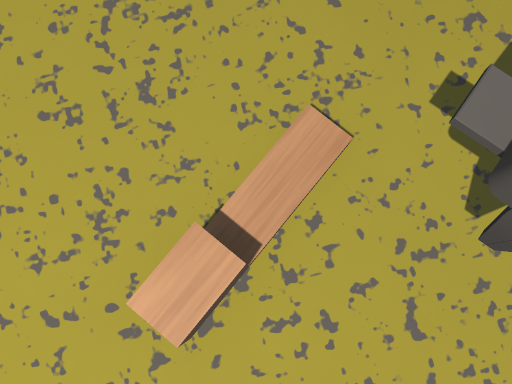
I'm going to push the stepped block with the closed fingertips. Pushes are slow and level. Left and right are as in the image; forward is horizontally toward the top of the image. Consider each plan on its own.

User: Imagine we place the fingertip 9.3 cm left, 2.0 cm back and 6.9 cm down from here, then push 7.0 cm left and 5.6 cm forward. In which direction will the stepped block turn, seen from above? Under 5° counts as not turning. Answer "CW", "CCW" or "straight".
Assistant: CCW

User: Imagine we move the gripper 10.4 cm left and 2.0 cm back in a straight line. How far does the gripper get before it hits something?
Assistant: All the way

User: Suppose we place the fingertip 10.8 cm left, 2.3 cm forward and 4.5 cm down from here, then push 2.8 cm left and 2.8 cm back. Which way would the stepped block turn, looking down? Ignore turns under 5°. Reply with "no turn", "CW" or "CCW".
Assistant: no turn

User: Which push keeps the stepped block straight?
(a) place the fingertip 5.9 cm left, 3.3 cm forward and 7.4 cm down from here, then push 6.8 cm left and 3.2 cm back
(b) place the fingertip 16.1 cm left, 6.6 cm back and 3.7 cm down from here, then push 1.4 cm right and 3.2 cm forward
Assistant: (b)

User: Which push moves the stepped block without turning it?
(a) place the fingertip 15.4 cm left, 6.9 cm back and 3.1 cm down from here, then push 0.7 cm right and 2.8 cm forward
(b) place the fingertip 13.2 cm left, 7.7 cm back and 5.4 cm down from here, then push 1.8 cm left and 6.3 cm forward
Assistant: (a)

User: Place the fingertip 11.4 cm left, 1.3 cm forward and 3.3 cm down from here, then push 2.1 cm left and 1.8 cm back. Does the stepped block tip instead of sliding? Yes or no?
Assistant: No

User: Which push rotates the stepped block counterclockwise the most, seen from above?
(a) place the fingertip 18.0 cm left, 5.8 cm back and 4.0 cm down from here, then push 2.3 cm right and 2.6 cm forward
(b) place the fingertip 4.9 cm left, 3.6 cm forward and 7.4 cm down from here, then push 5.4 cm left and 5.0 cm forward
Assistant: (b)

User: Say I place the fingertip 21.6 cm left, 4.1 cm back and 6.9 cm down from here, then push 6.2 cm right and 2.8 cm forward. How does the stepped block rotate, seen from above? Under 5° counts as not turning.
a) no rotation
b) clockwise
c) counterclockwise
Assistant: c

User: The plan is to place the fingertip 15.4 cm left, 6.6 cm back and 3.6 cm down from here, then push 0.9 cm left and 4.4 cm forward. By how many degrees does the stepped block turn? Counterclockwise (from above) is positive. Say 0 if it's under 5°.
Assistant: -13

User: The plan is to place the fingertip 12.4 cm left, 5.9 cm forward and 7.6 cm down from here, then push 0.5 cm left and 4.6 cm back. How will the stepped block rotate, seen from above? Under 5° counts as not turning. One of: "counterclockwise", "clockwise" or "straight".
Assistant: clockwise
